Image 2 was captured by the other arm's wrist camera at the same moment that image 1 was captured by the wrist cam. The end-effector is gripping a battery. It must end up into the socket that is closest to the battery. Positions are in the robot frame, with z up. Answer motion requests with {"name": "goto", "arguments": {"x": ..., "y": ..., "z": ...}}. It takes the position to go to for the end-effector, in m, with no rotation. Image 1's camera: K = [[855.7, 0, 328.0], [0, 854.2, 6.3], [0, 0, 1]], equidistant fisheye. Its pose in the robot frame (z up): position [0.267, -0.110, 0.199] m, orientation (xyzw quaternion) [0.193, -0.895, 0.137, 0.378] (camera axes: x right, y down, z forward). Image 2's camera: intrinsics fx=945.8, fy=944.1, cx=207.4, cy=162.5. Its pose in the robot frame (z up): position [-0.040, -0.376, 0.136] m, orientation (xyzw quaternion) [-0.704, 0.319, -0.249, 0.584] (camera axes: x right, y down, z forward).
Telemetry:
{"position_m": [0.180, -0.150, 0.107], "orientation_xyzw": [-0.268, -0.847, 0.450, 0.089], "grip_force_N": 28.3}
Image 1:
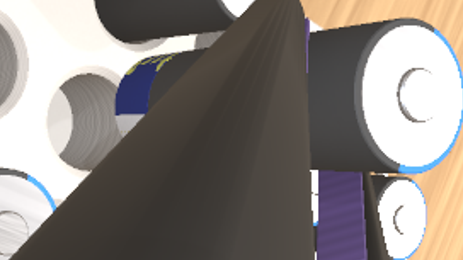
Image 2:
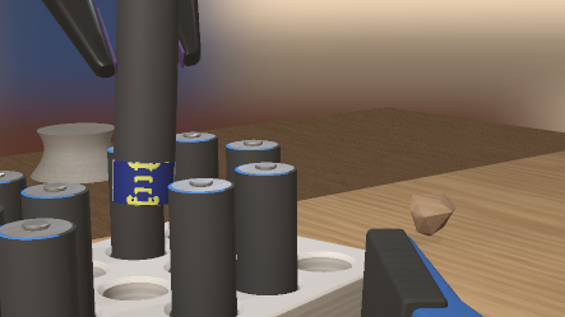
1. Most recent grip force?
28.3 N
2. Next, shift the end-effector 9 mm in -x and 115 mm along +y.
{"name": "goto", "arguments": {"x": 0.171, "y": -0.035, "z": 0.107}}
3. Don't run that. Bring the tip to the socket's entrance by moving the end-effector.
{"name": "goto", "arguments": {"x": 0.177, "y": -0.148, "z": 0.077}}
